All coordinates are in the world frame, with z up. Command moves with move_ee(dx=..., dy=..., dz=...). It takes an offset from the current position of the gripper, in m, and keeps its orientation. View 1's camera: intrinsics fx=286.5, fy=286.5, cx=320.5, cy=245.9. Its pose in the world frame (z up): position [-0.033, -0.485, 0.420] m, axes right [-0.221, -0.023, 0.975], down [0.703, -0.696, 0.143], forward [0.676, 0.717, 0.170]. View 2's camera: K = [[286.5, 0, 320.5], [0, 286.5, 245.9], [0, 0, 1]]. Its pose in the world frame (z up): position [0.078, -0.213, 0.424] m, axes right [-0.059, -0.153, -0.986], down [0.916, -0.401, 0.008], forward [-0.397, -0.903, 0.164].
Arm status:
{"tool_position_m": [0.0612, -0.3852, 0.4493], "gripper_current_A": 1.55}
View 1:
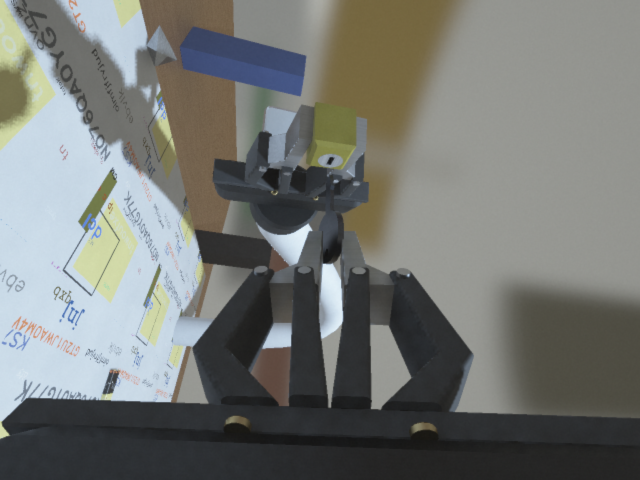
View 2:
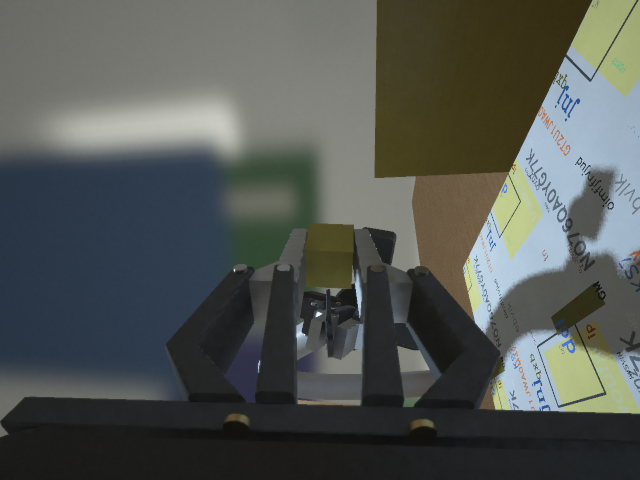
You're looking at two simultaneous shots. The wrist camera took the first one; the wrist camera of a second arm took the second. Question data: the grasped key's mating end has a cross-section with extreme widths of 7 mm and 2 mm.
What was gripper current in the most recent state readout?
1.55 A
